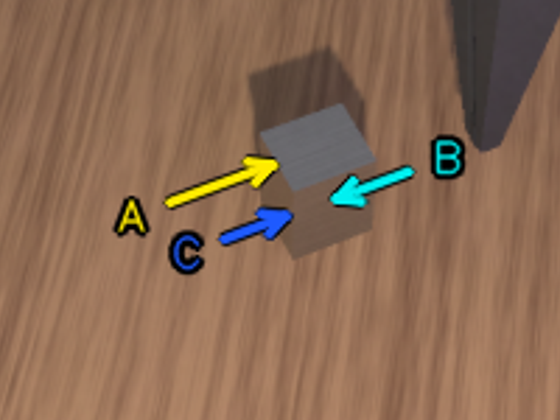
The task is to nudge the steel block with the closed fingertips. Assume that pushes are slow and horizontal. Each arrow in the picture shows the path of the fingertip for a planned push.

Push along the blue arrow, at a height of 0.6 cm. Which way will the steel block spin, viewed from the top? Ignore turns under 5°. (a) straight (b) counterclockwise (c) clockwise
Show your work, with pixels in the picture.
The push goes from (224, 239) to (285, 216).
In the picture, it goes mostly right.
The center of mass is at (317, 182). Projected to the push's height, it's at (316, 204).
The push's line passes through the center of mass.
Pushing right, through the center of mass, slides it with almost no turn.
Answer: a
